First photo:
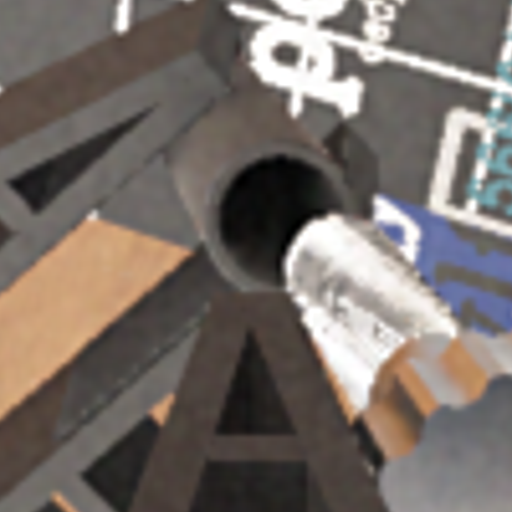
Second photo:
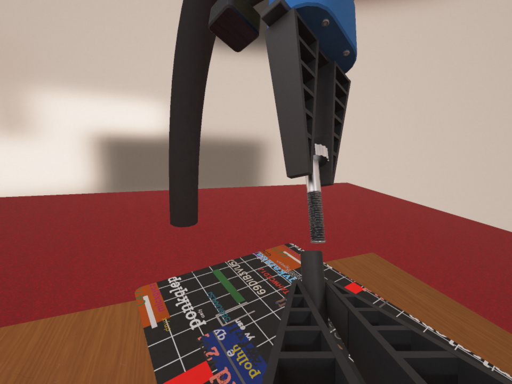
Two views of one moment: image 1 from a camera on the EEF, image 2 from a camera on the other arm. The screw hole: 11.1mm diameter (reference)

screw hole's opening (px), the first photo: (281, 220)
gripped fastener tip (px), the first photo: (344, 273)
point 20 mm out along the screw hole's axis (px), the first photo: (323, 283)
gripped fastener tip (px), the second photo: (318, 242)
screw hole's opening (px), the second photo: (311, 251)
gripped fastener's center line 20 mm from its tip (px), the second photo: (315, 212)
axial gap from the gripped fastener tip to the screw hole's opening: 5 mm
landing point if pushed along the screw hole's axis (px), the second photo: (318, 251)
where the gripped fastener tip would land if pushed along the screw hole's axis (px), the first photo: (332, 256)

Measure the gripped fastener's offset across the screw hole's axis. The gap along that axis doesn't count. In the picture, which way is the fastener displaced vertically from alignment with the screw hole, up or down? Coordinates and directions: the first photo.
Down

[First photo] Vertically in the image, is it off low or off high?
Low

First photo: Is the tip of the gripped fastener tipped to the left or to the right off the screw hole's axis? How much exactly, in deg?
0 degrees
